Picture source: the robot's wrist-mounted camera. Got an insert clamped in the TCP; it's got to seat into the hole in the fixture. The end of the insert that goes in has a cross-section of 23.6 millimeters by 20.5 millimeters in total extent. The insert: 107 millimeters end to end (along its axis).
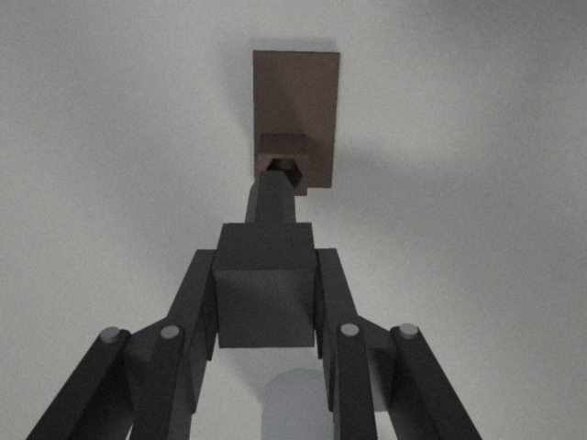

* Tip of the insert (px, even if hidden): (272, 188)
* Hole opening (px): (282, 175)
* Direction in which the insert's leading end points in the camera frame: [-0.02, -0.43, 0.90]
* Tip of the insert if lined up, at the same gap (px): (282, 204)
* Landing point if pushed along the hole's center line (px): (273, 161)
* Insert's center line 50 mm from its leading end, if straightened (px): (269, 230)
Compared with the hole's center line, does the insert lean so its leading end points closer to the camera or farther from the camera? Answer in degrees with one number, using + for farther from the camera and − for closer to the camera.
0
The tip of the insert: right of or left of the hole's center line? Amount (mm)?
Left, 6.0 mm
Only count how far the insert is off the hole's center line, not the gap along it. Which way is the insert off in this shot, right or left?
It's off to the left.
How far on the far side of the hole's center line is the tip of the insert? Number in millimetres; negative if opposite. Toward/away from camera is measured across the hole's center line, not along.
-9.4
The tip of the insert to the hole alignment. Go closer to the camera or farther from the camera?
Farther
